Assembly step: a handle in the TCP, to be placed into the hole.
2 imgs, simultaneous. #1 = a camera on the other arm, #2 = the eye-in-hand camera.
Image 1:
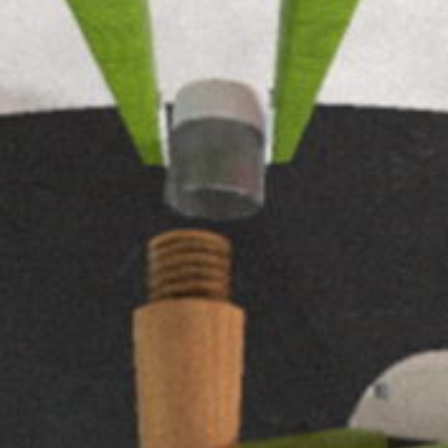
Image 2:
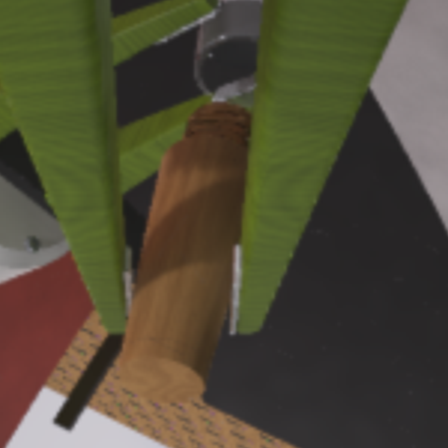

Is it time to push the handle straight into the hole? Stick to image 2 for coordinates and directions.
Not yet. Tilt the handle's tail end 6 deg right, pivoting on its tip. Shift the handle 2.5 mm right and 7.3 mm toward the camera. Then push it straight in.

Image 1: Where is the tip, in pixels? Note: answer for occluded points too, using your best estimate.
(189, 245)

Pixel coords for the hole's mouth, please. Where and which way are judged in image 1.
(213, 204)

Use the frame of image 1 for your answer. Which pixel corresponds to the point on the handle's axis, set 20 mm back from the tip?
(188, 347)

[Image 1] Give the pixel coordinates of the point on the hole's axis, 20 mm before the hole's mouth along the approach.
(207, 299)

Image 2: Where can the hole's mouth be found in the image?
(242, 72)

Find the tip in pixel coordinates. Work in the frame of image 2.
(225, 129)

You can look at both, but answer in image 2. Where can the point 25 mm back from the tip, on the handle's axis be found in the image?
(202, 213)

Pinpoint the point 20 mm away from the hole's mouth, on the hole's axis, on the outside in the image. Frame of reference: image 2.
(237, 131)

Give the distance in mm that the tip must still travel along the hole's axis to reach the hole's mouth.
10.9 mm

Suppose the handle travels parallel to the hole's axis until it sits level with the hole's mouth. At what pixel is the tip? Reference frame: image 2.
(227, 97)

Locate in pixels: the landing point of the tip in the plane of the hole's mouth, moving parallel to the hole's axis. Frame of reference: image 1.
(192, 191)

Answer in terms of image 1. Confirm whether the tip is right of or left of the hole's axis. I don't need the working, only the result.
Left

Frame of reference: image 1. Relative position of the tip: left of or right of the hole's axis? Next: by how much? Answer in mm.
Left, 4.3 mm
